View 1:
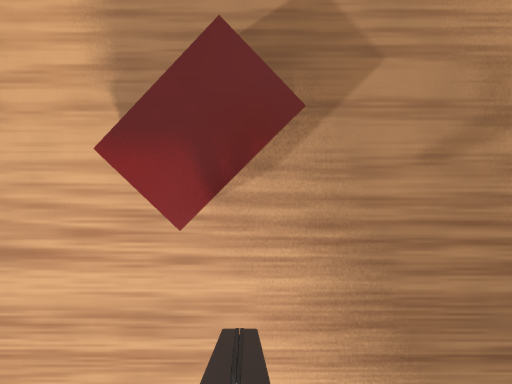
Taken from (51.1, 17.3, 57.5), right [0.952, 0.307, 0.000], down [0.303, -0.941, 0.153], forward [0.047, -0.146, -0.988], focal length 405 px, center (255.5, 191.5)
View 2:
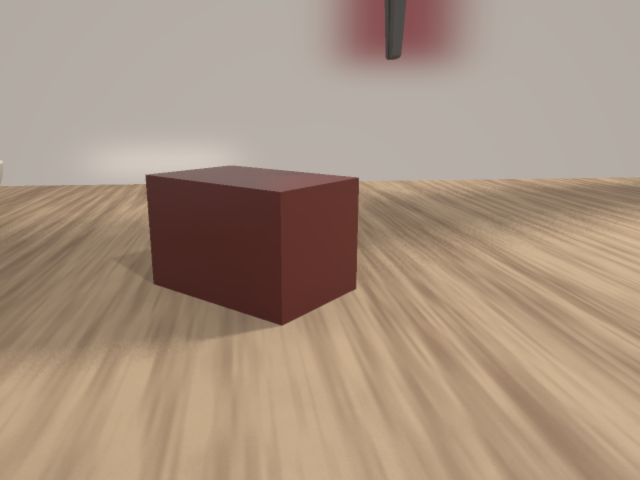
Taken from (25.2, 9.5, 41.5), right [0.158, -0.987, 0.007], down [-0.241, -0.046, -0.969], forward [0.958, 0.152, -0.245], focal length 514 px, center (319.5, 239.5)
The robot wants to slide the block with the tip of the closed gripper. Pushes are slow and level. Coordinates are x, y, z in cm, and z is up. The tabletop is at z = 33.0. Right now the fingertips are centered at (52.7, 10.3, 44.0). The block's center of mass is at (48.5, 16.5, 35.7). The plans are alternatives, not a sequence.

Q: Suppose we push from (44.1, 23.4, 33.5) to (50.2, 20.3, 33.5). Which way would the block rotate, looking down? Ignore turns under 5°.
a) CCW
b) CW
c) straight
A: b

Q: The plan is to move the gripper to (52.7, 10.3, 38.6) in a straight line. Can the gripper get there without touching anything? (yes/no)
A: yes

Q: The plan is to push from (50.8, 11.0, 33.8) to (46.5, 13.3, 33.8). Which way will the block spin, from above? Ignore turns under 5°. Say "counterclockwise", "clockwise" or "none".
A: clockwise

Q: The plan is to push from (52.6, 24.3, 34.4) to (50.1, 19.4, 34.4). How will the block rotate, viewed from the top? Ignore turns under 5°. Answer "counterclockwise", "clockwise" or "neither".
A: neither

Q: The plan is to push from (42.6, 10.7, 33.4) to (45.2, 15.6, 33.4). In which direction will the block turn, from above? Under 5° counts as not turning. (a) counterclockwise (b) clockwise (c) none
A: b

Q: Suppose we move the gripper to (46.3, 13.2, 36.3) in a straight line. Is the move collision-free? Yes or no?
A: No

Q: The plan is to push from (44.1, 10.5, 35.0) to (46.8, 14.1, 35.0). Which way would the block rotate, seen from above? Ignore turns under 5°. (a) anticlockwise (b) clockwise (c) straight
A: c

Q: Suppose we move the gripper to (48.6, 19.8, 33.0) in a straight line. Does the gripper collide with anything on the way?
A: Yes
